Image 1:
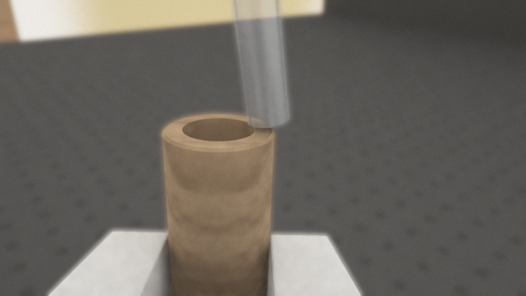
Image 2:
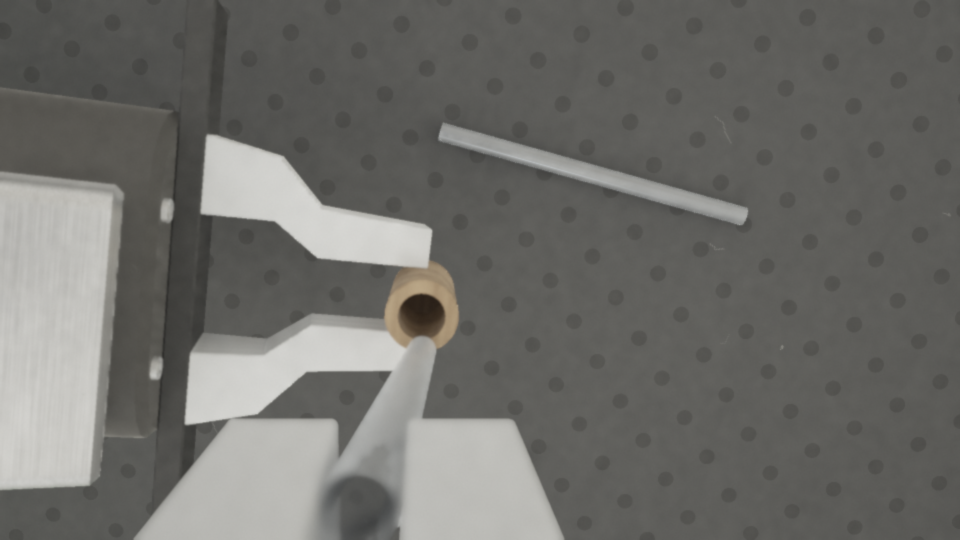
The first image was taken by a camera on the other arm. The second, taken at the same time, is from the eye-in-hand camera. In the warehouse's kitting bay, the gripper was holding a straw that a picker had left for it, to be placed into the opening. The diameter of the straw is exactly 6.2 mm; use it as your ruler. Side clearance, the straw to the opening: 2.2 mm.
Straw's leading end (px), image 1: (268, 120)
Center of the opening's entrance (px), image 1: (219, 128)
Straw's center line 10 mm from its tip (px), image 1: (261, 51)
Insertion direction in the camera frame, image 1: [-0.03, 0.93, 0.36]
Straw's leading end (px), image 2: (421, 350)
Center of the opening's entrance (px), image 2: (421, 316)
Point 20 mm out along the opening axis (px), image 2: (420, 338)
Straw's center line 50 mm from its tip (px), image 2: (407, 387)
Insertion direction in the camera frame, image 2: [-0.06, -0.15, 0.99]
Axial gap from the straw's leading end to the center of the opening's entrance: 1.2 mm
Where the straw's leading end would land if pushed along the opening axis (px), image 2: (421, 348)
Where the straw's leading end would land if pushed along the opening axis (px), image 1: (268, 128)

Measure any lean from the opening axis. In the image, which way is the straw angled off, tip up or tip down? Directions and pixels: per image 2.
Tip down

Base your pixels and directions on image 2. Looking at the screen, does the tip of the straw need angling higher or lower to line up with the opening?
Higher

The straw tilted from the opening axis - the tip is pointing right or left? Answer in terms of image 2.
Right

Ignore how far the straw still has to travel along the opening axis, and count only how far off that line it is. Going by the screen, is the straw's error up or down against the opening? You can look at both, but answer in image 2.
The error is down on the screen.

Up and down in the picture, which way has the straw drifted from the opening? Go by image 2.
Down

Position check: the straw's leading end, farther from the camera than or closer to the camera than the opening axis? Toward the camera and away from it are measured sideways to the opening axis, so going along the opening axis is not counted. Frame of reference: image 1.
Farther

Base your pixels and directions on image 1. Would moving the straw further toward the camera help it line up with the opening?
Yes

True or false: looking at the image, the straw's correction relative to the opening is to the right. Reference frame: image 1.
False
